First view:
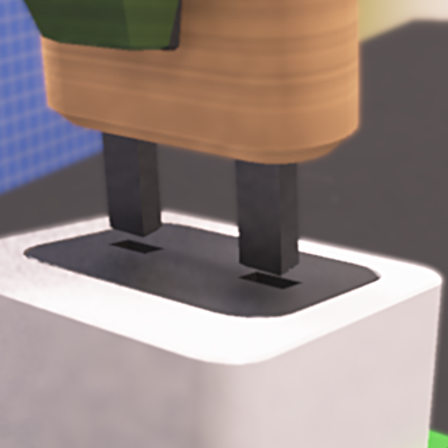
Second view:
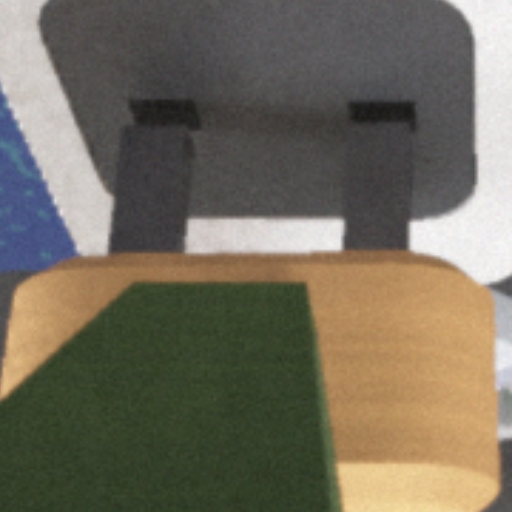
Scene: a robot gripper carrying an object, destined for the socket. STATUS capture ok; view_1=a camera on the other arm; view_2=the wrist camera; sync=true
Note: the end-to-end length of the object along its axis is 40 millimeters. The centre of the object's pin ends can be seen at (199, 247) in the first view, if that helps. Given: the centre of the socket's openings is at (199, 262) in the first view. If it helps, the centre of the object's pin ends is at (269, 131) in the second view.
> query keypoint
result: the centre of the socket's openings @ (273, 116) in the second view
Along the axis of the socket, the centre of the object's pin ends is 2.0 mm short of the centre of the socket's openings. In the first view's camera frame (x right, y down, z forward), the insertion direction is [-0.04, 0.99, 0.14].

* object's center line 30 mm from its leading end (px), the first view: (186, 25)
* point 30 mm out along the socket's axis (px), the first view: (211, 35)
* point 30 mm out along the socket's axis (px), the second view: (232, 368)
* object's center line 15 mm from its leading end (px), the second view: (261, 266)
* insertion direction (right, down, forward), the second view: [0.02, -0.82, 0.57]
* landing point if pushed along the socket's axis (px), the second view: (272, 116)
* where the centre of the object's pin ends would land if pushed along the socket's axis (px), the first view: (198, 262)
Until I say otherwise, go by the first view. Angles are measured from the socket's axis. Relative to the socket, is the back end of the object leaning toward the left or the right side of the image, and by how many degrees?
Toward the left side, 6 degrees
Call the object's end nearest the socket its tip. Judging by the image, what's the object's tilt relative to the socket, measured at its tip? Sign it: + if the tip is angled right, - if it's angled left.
6°
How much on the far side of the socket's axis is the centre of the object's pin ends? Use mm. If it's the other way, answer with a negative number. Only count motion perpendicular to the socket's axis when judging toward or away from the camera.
0
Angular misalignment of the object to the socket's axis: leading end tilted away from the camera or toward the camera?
away
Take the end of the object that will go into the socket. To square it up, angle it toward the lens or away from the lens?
Toward the lens
